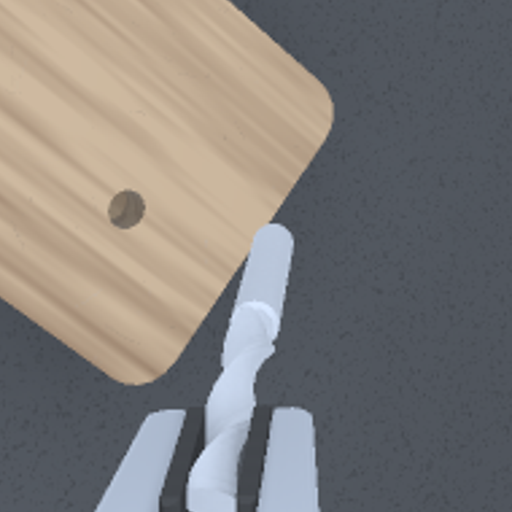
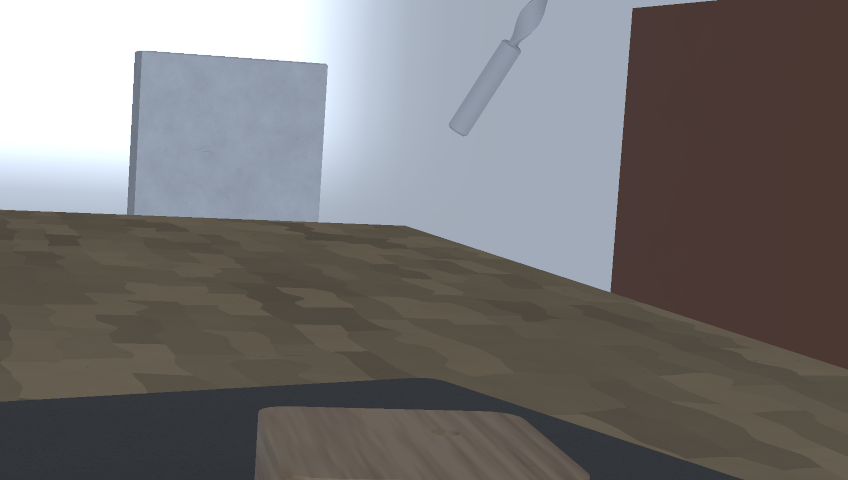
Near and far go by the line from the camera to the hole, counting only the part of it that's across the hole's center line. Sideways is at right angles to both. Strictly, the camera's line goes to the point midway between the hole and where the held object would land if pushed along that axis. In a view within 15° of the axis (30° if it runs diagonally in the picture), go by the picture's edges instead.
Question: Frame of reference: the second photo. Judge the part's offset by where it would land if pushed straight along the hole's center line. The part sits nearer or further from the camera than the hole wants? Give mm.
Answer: Nearer, 4.4 mm.
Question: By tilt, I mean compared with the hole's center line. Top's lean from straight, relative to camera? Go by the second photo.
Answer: 9° toward the camera.
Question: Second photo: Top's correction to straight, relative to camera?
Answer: 9° away from the camera.
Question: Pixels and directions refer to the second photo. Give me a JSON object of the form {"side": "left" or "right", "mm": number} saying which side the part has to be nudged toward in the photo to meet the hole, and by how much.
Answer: {"side": "right", "mm": 2.6}
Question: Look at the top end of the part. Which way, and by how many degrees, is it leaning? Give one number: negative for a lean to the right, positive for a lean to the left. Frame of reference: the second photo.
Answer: -29°
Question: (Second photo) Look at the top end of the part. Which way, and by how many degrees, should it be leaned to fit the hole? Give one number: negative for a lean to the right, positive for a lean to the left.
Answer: +29°
